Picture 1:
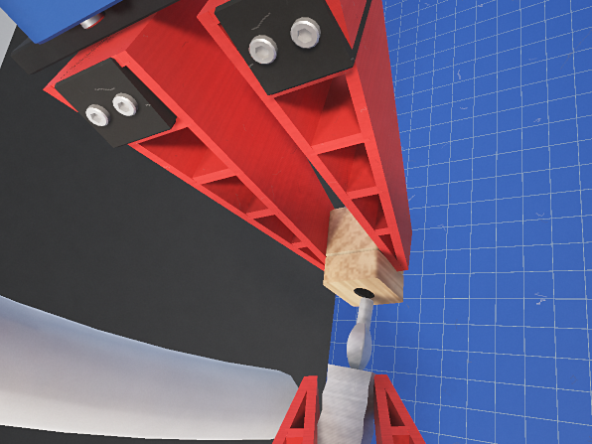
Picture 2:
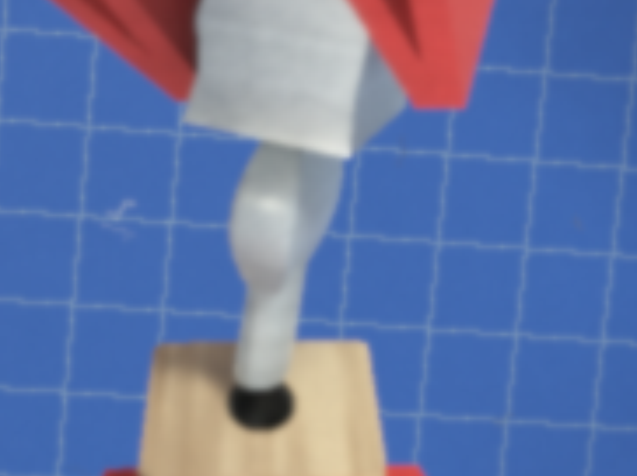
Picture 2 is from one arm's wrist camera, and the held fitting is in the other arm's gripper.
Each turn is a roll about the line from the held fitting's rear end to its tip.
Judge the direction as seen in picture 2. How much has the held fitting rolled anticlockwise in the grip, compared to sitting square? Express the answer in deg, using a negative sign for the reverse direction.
11
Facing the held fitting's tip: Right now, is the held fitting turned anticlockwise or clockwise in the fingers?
clockwise
